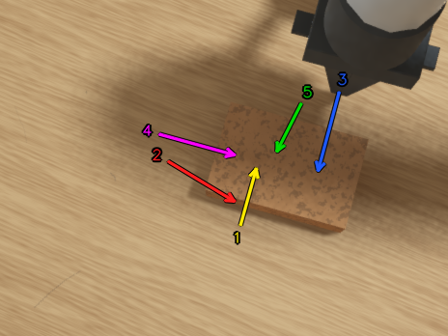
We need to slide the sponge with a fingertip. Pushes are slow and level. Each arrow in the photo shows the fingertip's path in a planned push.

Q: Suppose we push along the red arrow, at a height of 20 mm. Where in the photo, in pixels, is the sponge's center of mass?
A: (285, 168)

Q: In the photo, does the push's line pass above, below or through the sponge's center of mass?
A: Below it

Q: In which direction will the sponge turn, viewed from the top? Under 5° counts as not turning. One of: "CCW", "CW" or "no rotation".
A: CCW
